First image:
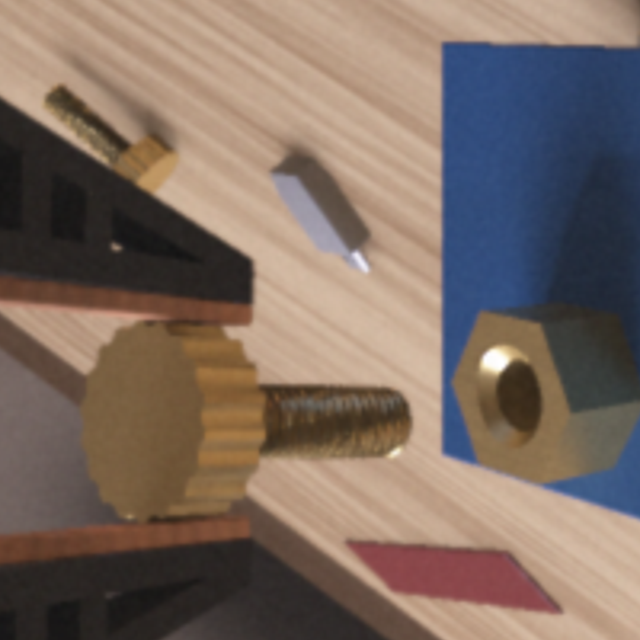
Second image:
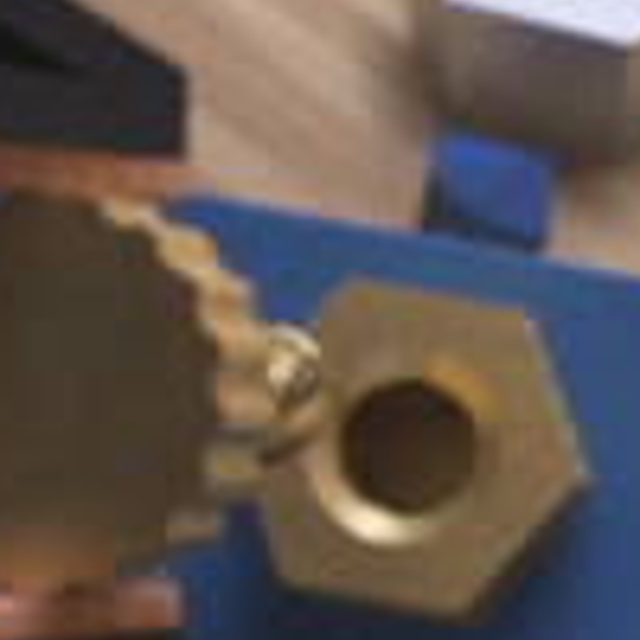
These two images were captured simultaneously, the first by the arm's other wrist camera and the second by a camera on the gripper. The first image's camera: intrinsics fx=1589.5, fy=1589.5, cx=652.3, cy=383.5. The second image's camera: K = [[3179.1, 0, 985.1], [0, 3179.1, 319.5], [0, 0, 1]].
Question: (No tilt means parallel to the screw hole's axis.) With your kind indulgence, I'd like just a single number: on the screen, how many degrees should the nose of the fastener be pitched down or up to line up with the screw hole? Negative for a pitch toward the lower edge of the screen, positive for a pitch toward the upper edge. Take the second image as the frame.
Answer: -8°
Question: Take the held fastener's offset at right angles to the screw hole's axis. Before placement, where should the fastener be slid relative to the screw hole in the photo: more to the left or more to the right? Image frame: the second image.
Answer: It should be slid more to the right.
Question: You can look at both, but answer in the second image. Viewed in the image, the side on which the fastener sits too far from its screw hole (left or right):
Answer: Left
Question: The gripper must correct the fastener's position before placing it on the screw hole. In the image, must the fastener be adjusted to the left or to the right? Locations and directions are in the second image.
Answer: To the right
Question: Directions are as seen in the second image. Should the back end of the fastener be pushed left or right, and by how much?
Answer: Right, 10°
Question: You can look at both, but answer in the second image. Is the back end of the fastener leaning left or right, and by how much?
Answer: Left, 10°
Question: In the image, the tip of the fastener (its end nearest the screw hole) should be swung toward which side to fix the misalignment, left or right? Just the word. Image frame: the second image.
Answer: left
